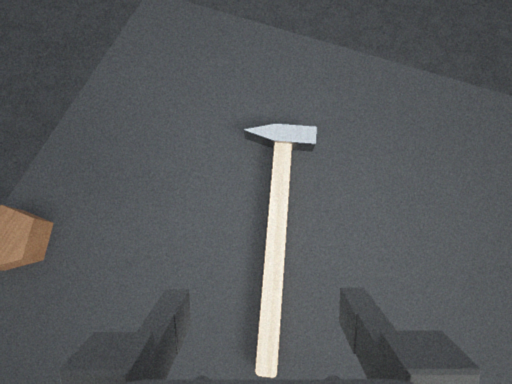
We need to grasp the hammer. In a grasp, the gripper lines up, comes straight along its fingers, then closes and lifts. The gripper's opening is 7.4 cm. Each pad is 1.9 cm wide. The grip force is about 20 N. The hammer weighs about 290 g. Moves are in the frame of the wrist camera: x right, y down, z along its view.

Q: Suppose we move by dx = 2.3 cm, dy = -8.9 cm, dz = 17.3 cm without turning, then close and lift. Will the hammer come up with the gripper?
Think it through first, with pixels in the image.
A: Open fingertips: [247, 163] and [311, 162]
Their height above the table: 1.5 cm
Way in: clear.
The fingers overlap it by 0.5 cm from their tips.
Width at the pads: 2.0 cm
Once gripped, the pads press on it about 10° from head-on.
Weight: about 290 g
Center of mass: [284, 152]
The pads can hold that.
Answer: Yes

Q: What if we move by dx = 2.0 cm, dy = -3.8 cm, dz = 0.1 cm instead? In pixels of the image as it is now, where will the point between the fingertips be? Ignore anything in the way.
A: [304, 229]

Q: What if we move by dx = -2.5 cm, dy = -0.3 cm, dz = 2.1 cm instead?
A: [220, 284]

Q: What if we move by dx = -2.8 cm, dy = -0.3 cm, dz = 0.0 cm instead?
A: [207, 300]
